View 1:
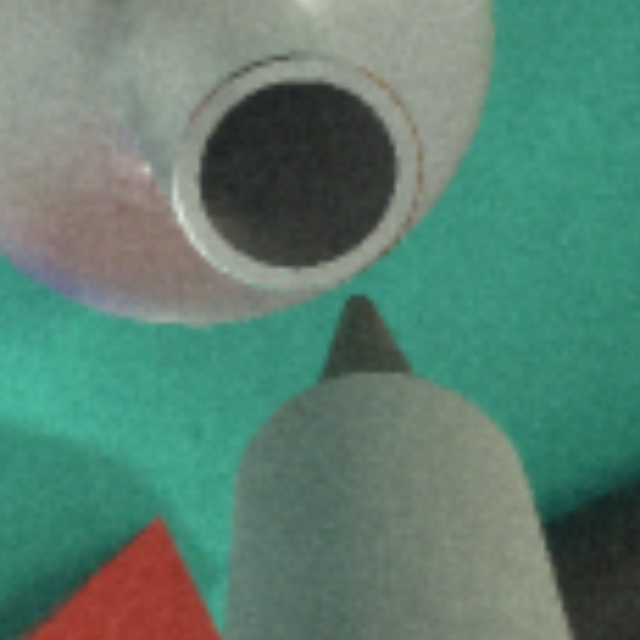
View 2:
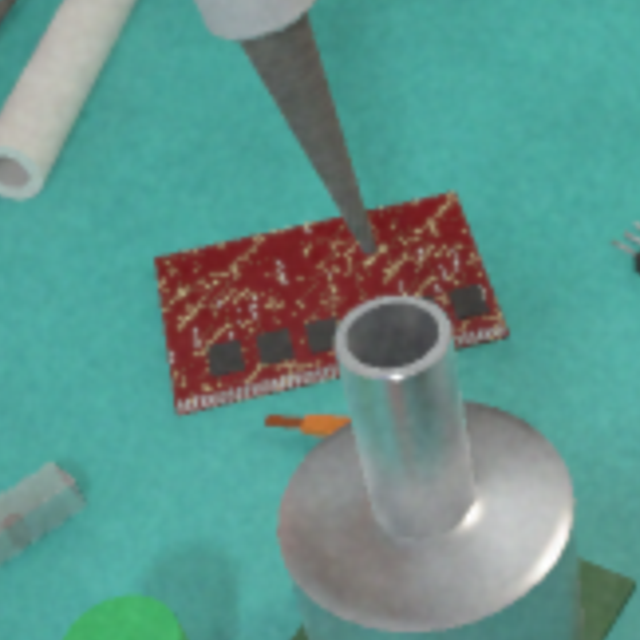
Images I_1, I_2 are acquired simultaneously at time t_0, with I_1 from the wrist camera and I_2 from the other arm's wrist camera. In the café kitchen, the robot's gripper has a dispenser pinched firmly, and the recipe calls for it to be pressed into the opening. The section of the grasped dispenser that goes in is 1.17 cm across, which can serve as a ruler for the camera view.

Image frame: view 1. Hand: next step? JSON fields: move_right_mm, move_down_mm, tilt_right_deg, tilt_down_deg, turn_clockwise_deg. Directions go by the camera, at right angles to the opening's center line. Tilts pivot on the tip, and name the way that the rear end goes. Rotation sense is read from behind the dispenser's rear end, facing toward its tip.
{"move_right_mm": -0.2, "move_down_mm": -4.3, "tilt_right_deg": 12, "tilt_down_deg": 3, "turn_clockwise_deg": 0}
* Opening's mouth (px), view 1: (297, 175)
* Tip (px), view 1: (359, 307)
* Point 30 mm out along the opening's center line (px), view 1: (378, 278)
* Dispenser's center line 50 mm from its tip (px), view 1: (381, 526)
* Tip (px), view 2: (370, 251)
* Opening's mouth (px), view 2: (392, 334)
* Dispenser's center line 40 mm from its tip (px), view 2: (281, 47)
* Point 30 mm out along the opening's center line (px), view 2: (368, 207)
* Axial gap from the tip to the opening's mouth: 0.0242 m
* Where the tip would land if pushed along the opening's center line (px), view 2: (390, 351)
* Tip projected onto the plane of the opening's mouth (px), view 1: (296, 221)
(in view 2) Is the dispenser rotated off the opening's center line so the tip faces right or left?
Right
